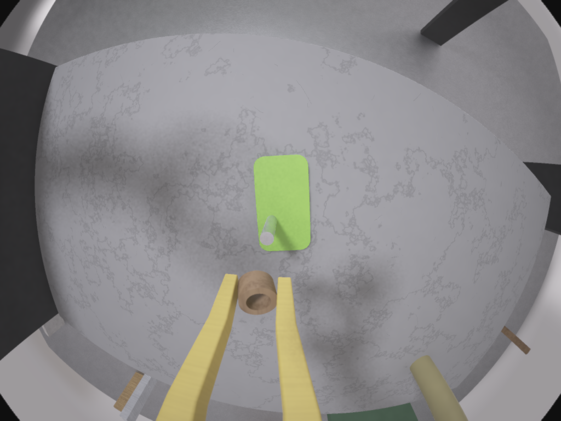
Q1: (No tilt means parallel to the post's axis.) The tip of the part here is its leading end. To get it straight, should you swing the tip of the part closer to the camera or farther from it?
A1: farther

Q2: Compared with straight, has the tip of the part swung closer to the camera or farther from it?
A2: closer

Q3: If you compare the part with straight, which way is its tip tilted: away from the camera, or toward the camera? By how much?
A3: Toward the camera, 8.2 degrees

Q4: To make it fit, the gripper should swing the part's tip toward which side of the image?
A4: Right

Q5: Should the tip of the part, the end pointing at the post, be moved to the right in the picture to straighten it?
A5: Yes

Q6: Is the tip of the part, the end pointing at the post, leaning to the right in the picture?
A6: No

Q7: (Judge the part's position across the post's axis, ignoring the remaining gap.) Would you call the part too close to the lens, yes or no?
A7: No
